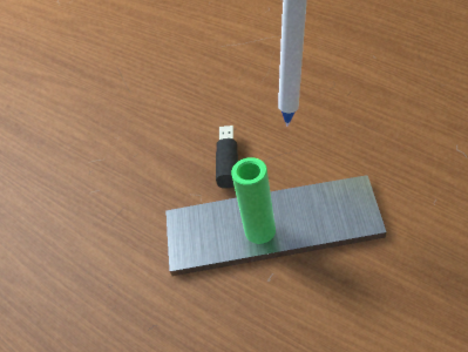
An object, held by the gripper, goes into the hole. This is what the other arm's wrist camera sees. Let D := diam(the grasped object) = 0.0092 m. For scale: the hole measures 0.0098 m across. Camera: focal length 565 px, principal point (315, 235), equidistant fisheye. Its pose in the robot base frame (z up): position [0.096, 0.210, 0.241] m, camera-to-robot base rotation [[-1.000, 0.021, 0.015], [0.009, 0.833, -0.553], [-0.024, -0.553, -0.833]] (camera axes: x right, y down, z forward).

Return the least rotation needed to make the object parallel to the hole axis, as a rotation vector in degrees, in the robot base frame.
[-3, 6, 0]
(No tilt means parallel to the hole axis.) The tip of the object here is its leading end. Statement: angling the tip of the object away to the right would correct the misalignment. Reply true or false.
true
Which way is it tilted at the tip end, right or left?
left
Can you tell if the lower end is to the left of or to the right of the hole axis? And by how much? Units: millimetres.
Right, 19.8 mm
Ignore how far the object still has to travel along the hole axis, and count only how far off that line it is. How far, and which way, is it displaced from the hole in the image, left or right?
19.8 mm right
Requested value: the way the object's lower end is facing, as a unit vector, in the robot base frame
[0.10, 0.05, -0.99]
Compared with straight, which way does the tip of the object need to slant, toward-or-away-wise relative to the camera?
Away from the camera
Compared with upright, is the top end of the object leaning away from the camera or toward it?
away
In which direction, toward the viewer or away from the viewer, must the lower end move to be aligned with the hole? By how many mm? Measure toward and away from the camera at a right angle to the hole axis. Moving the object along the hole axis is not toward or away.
Toward, 23.0 mm
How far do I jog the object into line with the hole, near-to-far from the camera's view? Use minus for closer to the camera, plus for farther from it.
-23.0 mm
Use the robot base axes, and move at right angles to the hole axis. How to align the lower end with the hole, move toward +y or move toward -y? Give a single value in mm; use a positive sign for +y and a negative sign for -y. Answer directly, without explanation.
25.5
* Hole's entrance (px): (249, 170)
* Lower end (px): (287, 125)
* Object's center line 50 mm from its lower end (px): (292, 36)
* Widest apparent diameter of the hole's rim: 22 px
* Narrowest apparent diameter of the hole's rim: 17 px
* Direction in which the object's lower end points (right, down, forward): [-0.08, 0.59, 0.80]
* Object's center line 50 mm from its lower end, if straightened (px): (280, 39)
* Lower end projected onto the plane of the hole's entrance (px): (287, 127)
